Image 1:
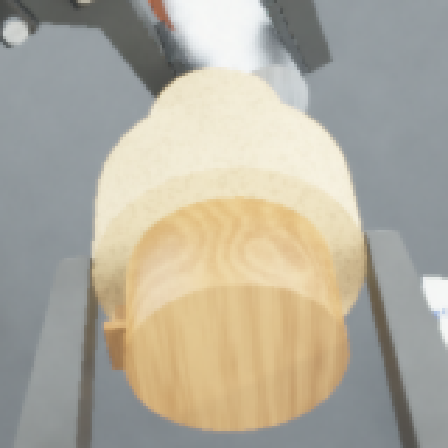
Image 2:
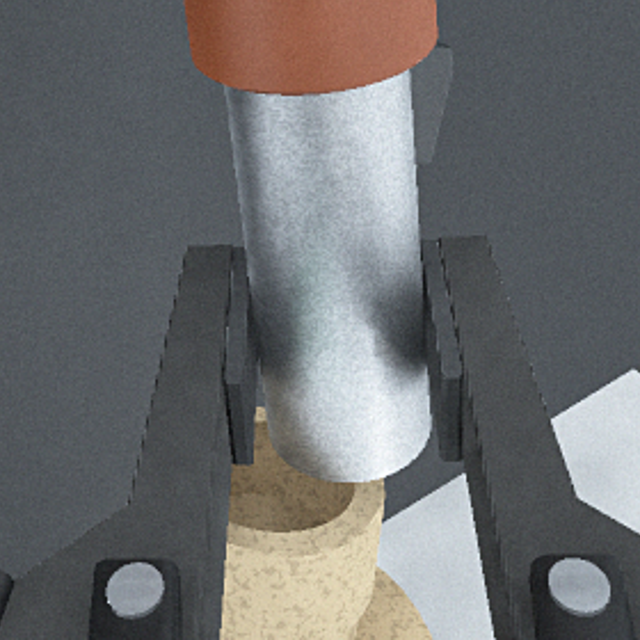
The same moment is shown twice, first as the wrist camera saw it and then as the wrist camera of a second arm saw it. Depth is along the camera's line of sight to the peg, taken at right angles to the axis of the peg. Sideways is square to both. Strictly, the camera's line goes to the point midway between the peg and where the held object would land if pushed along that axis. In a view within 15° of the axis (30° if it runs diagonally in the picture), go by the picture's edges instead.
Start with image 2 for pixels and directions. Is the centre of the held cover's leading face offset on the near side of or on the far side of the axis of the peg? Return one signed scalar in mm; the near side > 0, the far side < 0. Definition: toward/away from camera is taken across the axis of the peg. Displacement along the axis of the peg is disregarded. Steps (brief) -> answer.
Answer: Image 2: leading end at (269,472), peg at (348,421)
Image 1: leading end at (217,127), peg at (263,108)
Let g be the gap along the axis, d the offset away from image 2's camera, and s the offset to the right in image 2
s ≈ -10.1 mm
In image 2 it looks 5.1 mm out along the axis: 0.75 g - 0.66 d - 0.03 s = 5.1
In image 1 it looks -1.1 mm out along the axis: 0.65 g + 0.76 d + 0.04 s = -1.1
Solving: g = 3.2 mm, d = -3.6 mm
Final answer: 3.6
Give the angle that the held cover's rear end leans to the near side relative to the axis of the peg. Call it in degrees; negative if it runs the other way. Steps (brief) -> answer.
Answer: Leading end at (269,472)
20 mm back along its center line: (255,614)
If it were straight, that would be at (285,597)
The difference has a component of 17.2 px to the near side
At about 6.89 px/mm, that's 17.2 / 6.89 = 2.5 mm
Its rear end leans asin(2.5 / 20) = 7° that way, so its leading end points to the far side
Final answer: 7
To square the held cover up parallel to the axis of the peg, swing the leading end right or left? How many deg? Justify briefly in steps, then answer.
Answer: Leading end at (269,472)
20 mm back along its center line: (255,614)
If it were straight, that would be at (285,597)
The difference has a component of 30.6 px left
At about 8.02 px/mm, that's 30.6 / 8.02 = 3.8 mm
Its rear end leans asin(3.8 / 20) = 11° that way, so its leading end points right
Final answer: 11° left
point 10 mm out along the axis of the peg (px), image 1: (278,137)
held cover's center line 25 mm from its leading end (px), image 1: (223,206)
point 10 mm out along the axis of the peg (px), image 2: (354,486)
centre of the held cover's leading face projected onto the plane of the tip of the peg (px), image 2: (266,451)
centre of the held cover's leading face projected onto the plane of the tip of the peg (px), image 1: (212,117)
